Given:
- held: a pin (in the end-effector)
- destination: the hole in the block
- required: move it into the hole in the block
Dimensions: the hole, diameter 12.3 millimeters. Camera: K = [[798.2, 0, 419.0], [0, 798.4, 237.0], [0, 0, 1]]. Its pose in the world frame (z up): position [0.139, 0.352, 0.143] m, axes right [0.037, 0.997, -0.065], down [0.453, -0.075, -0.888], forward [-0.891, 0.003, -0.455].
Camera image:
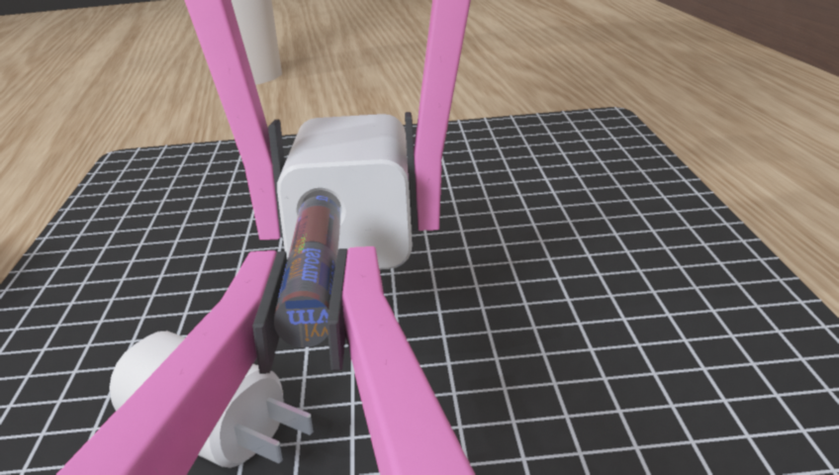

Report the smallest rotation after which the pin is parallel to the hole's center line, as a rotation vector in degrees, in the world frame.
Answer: [0, 1, -2]

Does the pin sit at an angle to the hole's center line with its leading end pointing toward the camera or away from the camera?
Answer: Away

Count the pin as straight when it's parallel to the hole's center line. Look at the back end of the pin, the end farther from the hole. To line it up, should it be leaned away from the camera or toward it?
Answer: Away

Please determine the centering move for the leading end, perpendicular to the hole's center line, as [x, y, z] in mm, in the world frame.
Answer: [0.4, -1.8, -5.4]

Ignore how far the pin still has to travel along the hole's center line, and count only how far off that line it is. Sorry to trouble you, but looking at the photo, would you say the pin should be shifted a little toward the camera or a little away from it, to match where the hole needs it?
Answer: away

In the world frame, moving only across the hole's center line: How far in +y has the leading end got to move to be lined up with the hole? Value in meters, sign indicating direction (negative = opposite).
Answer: -0.0018

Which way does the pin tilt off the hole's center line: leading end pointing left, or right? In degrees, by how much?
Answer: Left, 1°

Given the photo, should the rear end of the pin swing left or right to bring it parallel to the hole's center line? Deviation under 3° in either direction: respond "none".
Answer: none

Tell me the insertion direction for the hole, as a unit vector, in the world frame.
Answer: [-1.00, 0.00, -0.07]

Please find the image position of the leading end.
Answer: (319, 216)

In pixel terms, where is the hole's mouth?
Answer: (321, 210)

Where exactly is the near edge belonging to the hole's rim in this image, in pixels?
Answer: (325, 192)

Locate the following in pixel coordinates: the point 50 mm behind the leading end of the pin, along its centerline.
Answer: (307, 294)

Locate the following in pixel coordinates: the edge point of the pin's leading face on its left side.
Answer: (298, 211)

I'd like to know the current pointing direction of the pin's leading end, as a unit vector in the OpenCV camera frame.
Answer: [-0.06, -0.37, 0.93]

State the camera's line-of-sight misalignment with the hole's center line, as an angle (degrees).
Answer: 21°

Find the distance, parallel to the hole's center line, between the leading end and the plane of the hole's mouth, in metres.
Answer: 0.0186 m

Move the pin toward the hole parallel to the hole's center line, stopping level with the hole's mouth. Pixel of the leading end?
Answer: (324, 193)

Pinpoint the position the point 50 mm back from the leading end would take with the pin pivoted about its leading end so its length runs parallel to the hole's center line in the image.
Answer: (300, 299)

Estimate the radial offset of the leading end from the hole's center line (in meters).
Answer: 0.0057 m
